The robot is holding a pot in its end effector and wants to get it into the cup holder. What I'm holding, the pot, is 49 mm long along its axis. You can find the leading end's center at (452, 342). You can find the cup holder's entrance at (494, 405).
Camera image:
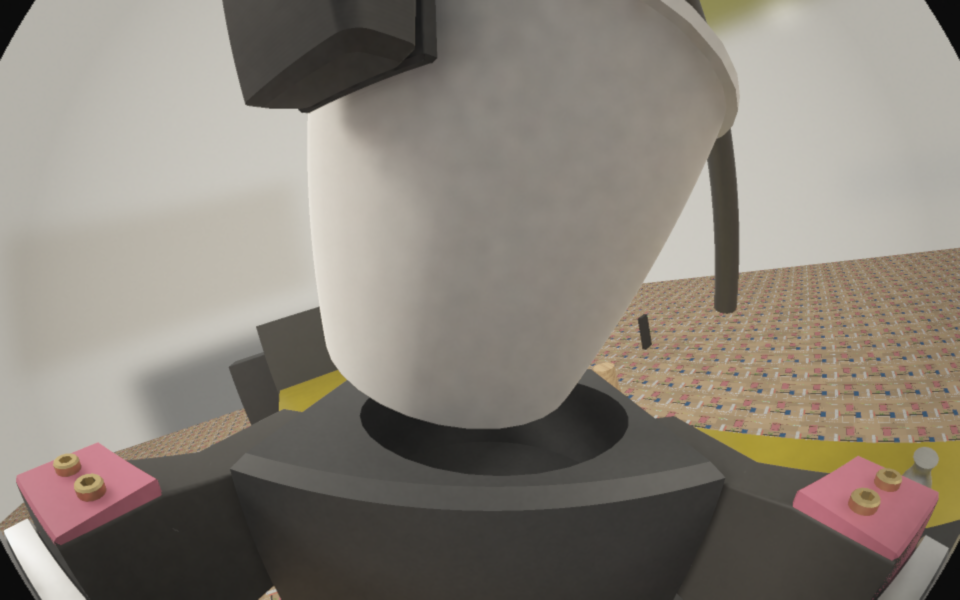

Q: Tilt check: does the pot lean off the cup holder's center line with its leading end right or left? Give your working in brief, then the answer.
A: Leading end at (452, 342)
30 mm back along its center line: (492, 175)
If it were straight, that would be at (455, 180)
The difference has a component of 37.2 px right
At about 5.82 px/mm, that's 37.2 / 5.82 = 6.4 mm
Its rear end leans asin(6.4 / 30) = 12° that way, so its leading end points left
=> left
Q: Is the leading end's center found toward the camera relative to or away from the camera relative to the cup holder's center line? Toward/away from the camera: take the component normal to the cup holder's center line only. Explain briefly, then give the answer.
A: Leading end at (452, 342), cup holder at (494, 405)
Gap along the axis ≈ 11.3 mm
Pushed straight in, it lands at (452, 400)
Its miss has a component of 4.0 px away from the camera
Scale that way ≈ 1.84 px/mm
Offset = 4.0 / 1.84 = 2.2 mm
=> away
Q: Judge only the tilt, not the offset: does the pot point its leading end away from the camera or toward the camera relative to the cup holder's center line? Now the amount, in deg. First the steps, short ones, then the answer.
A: If it were straight, the pot would be seen about 80° from end-on
It's seen about 63° from end-on
Its rear end leans 80 - 63 = 17° toward the camera, so its leading end points away from the camera
=> away, 17 degrees
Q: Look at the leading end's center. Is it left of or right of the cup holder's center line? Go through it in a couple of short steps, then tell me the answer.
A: Leading end at (452, 342), cup holder at (494, 405)
Gap along the axis ≈ 11.3 mm
Pushed straight in, it lands at (452, 400)
Its miss has a component of 42.5 px left
Scale that way ≈ 5.4 px/mm
Offset = 42.5 / 5.4 = 7.9 mm
=> left
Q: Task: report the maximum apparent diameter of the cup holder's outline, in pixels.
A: 268 px
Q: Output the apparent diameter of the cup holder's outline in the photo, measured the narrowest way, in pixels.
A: 103 px
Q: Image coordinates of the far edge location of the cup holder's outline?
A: (489, 372)
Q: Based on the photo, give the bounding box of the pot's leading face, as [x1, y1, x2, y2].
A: [326, 294, 569, 427]
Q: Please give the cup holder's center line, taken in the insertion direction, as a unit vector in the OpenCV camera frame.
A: [-0.02, 1.00, 0.04]
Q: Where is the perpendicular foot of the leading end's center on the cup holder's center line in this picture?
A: (496, 345)
